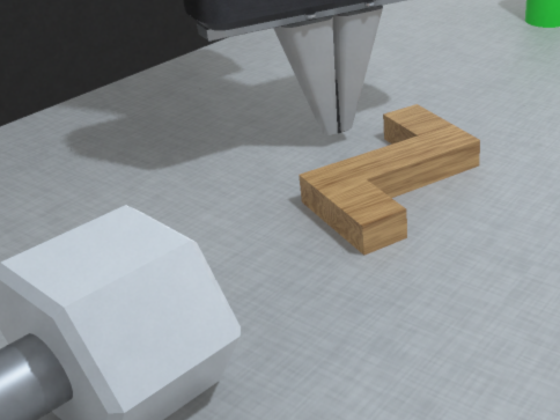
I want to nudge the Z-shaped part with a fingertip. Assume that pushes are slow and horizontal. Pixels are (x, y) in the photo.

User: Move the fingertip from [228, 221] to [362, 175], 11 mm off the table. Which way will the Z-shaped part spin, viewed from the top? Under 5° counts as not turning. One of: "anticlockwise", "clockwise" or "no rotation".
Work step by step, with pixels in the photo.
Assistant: In the photo, it goes mostly right.
The center of mass is at [394, 170]. Projected to the push's height, it's at [393, 164].
The push's line passes through the center of mass.
Pushing right, through the center of mass, slides it with almost no turn.
Answer: no rotation
